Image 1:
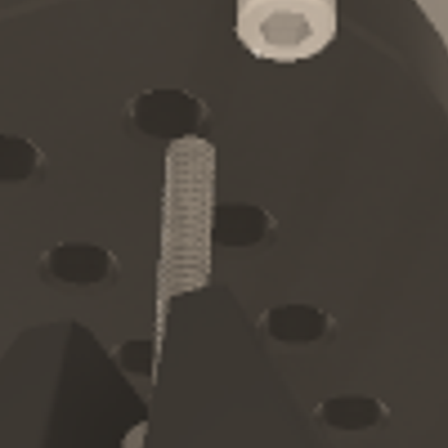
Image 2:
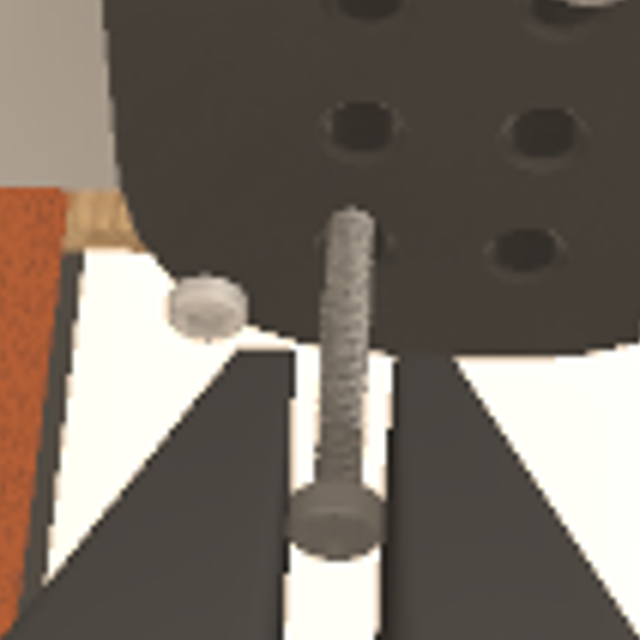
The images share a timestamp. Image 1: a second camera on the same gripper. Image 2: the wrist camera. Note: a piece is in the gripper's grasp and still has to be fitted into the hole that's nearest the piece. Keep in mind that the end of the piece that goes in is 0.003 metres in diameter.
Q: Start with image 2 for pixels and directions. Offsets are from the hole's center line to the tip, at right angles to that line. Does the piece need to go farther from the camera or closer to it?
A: Farther from the camera, by 2.9 mm.

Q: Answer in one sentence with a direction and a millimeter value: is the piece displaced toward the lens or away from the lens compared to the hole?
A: It is displaced 2.9 mm toward the lens.
